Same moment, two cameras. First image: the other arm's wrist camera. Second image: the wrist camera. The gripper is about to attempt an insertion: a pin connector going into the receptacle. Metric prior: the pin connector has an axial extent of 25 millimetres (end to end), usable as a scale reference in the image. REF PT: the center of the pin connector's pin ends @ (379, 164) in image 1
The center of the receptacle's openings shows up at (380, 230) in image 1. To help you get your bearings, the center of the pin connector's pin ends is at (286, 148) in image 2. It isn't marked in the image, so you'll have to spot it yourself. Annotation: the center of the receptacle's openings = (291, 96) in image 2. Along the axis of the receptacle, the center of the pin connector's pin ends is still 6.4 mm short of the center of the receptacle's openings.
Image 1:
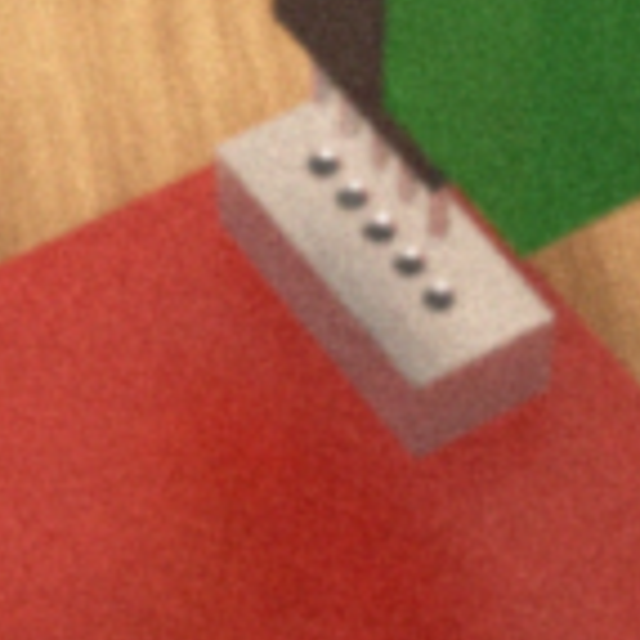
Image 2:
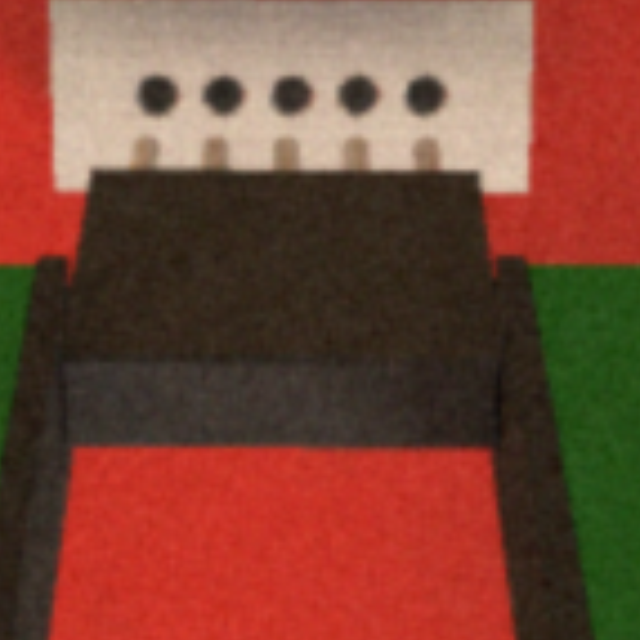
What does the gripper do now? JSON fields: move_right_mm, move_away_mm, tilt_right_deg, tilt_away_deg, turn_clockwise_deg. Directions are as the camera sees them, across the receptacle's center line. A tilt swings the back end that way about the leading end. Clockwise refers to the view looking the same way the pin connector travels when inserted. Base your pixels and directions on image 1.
{"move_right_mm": 0.1, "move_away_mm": -0.2, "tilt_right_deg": 0, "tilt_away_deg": 0, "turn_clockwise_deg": 0}

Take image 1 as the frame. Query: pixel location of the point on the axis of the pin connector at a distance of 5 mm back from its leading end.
(378, 111)

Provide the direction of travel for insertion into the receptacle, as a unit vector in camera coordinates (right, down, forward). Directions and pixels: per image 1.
[-0.02, 0.58, 0.81]

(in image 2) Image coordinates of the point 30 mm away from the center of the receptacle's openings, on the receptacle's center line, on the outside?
(289, 386)

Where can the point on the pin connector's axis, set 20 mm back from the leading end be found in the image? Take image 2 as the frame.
(282, 346)

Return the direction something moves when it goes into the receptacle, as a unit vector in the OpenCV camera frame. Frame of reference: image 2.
[0.01, -0.33, 0.94]

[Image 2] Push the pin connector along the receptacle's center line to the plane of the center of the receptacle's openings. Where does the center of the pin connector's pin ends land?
(286, 96)

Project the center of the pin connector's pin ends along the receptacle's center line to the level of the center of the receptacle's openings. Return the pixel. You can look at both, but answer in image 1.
(379, 227)
